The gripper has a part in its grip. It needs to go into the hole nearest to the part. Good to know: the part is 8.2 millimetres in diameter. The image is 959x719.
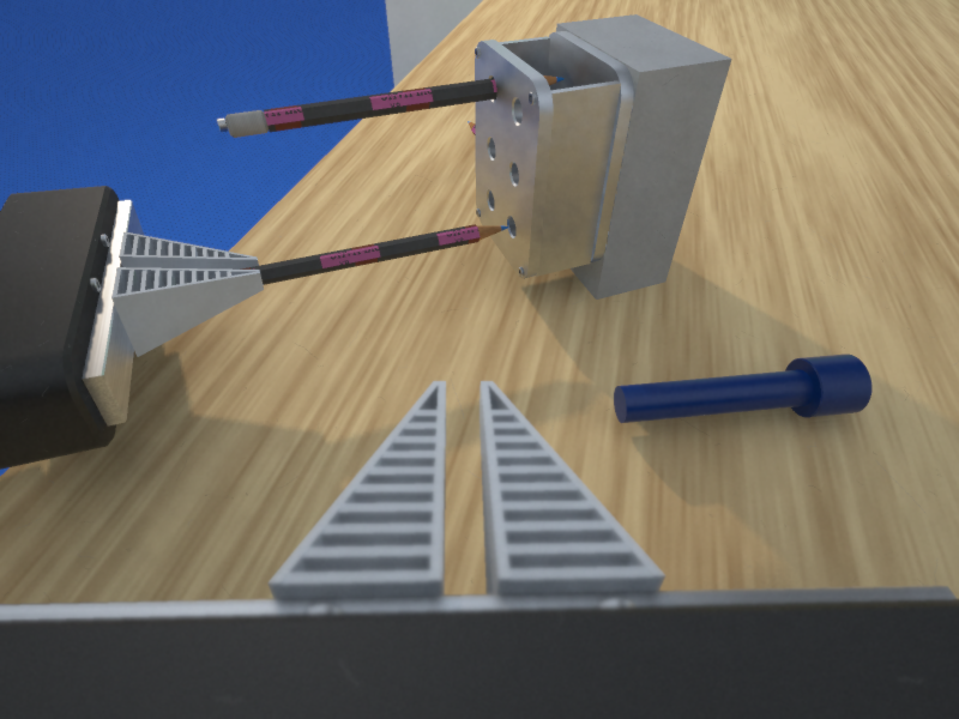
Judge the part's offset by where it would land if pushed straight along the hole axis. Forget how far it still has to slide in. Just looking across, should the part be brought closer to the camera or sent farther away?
closer
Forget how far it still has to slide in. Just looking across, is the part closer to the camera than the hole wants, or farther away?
farther away
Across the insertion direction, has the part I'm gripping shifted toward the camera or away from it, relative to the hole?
It has shifted away from the camera.
